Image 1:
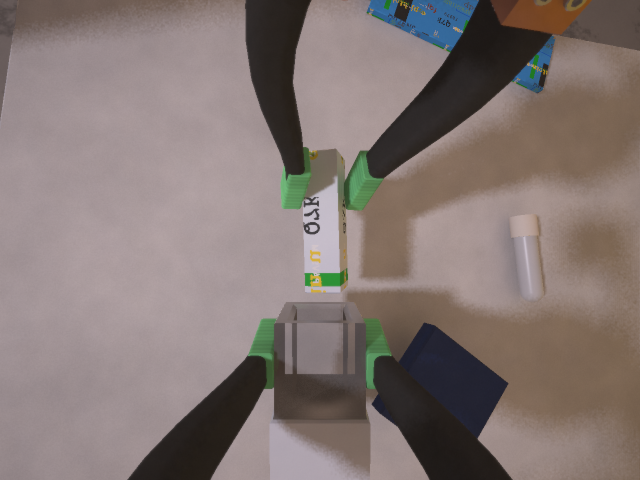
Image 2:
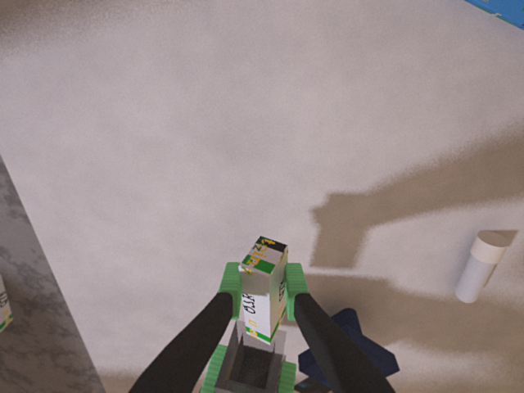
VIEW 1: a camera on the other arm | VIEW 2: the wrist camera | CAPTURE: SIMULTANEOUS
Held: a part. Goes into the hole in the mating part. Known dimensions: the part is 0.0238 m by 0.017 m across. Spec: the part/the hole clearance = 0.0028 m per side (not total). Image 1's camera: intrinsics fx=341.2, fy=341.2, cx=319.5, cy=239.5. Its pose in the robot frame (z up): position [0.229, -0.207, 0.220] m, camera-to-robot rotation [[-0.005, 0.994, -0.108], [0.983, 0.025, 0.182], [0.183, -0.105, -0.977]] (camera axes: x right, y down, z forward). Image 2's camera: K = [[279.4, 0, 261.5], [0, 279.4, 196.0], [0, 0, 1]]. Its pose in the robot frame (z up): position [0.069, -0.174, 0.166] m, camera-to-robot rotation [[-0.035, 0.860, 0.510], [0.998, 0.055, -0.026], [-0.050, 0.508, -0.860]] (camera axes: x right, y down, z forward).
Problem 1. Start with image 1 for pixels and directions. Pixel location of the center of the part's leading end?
[327, 289]
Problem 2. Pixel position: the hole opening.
[319, 311]
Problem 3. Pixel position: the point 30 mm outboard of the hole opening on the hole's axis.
[319, 244]
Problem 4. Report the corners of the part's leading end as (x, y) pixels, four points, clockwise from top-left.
[306, 293], [317, 285], [347, 286], [339, 293]
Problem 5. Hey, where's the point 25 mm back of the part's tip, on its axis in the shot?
[326, 239]
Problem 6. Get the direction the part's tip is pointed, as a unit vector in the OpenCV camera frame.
[0.03, 1.00, 0.02]
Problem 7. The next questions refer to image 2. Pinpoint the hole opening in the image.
[253, 357]
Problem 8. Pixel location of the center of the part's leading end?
[266, 323]
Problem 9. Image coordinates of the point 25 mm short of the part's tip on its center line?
[265, 301]
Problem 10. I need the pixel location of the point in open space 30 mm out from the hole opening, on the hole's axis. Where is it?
[252, 333]
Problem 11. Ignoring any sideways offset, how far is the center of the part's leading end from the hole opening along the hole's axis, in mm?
7 mm
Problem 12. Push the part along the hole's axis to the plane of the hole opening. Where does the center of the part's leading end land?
[266, 328]
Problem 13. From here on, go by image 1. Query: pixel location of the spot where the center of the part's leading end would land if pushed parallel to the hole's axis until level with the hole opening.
[327, 302]
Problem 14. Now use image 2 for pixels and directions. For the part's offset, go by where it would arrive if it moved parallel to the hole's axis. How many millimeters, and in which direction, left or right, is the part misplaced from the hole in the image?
9 mm, right
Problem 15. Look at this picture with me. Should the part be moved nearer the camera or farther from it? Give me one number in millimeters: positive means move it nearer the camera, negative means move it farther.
+18 mm
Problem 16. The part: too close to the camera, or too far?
Too far
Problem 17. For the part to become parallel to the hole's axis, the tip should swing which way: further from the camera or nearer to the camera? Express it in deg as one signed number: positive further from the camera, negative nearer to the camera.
0
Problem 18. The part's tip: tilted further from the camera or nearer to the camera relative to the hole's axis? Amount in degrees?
0 deg
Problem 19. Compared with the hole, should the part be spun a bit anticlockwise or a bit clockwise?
anticlockwise
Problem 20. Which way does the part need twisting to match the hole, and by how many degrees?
Counterclockwise, 13°
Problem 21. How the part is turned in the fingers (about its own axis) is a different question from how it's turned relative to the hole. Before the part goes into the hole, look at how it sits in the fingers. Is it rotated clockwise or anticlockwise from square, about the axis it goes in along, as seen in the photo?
It's rotated clockwise from square.
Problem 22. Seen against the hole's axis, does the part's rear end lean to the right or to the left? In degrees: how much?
2 deg left
